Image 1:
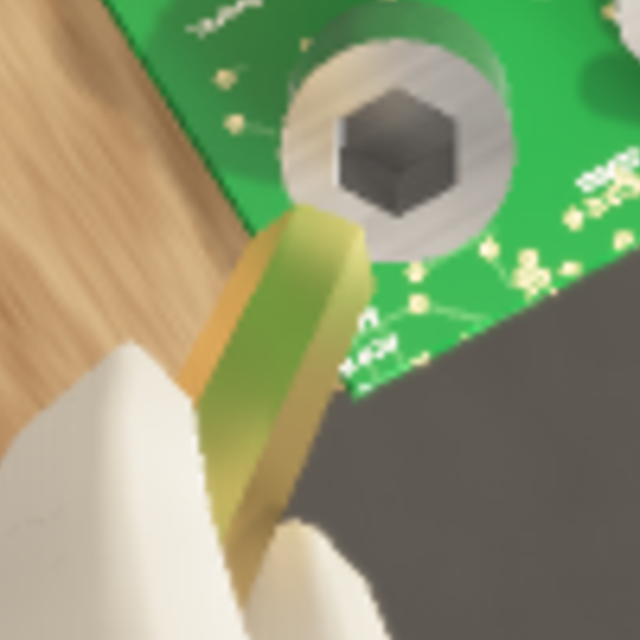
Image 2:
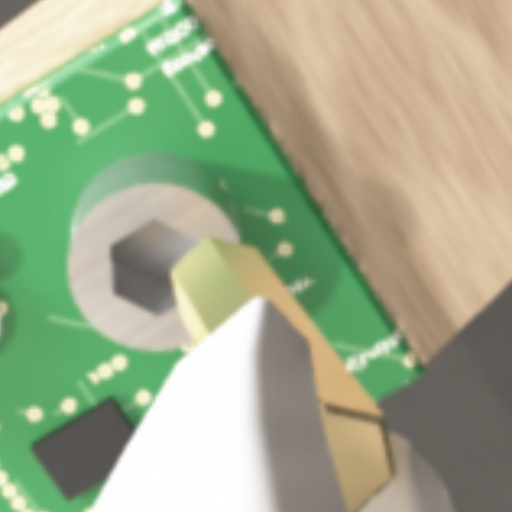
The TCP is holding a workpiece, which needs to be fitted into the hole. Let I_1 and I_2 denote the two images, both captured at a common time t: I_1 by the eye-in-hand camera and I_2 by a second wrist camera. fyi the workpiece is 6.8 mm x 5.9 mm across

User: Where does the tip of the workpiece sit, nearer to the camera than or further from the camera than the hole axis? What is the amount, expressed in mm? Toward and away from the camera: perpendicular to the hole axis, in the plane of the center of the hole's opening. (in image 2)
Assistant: nearer, 2.3 mm
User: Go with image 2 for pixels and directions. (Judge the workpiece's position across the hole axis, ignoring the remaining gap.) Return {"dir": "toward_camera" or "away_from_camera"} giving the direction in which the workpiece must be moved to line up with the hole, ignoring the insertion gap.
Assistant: {"dir": "away_from_camera"}
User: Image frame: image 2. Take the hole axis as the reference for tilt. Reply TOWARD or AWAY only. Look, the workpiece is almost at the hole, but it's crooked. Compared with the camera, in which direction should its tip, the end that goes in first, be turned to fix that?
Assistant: TOWARD
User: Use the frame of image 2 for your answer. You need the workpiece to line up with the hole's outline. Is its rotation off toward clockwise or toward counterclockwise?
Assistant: It's off toward counterclockwise.
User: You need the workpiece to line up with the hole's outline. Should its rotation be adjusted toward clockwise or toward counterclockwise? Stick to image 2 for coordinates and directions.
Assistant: It should be adjusted toward clockwise.
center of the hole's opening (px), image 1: (396, 153)
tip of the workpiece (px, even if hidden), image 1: (313, 260)
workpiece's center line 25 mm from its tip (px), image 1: (217, 466)
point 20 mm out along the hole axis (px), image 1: (394, 273)
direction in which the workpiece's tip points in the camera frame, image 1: [0.21, -0.36, 0.91]
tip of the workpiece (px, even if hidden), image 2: (217, 281)
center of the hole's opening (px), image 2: (156, 268)
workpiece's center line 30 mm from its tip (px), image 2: (308, 419)
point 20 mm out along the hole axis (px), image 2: (158, 359)
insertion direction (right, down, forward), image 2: [-0.07, -0.28, 0.96]
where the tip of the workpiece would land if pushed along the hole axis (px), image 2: (212, 234)
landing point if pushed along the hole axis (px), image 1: (320, 194)
